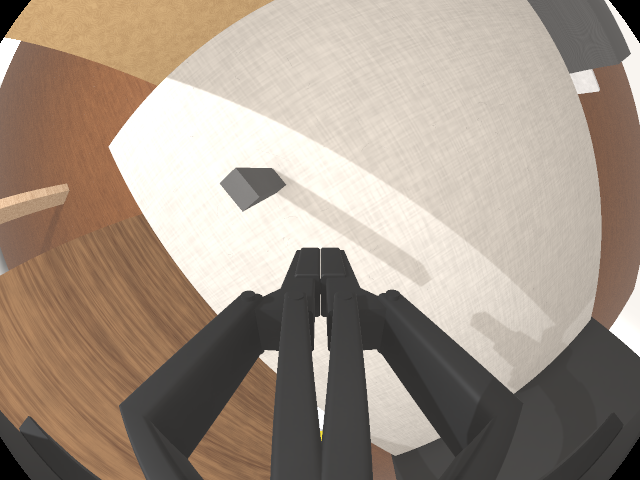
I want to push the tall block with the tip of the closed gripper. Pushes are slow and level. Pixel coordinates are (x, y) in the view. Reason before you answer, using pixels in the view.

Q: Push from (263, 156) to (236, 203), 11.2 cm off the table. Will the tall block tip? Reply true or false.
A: Center of mass: (261, 183)
The push is 11.2 cm up, and the edge of the base is 0.9 cm past the center of mass.
Tipping takes table friction over about 0.1, and most tables have more.
Answer: true
